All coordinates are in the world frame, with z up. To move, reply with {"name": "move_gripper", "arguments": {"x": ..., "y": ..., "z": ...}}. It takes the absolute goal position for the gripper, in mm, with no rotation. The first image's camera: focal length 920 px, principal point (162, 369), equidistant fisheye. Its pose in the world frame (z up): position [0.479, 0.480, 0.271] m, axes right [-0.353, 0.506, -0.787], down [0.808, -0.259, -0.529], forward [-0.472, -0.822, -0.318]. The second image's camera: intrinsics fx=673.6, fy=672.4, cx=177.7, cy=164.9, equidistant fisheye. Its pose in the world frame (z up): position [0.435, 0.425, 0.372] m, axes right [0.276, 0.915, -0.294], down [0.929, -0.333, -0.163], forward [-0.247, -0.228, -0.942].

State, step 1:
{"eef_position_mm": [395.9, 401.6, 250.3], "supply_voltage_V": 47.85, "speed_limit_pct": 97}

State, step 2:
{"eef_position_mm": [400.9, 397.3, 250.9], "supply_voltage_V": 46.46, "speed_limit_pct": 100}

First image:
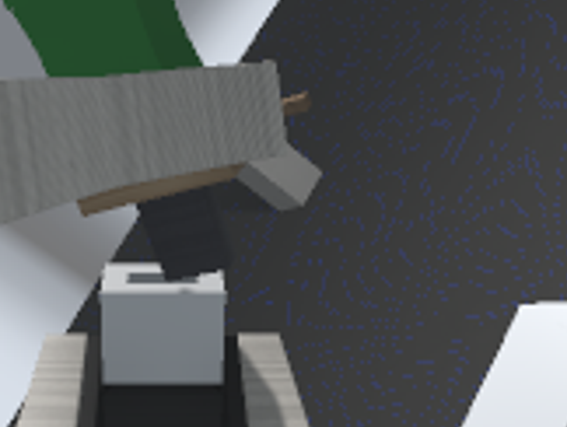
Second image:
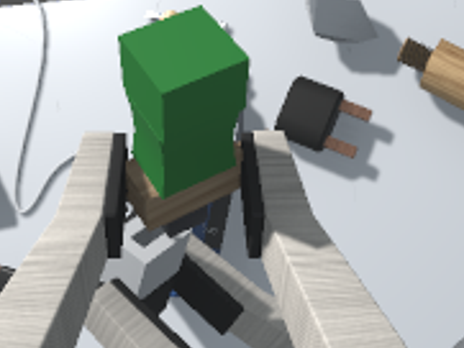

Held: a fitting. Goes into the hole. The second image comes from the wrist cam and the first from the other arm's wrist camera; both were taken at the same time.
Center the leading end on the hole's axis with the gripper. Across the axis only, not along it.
{"name": "move_gripper", "arguments": {"x": 399.3, "y": 392.1, "z": 254.7}}
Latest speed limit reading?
100%
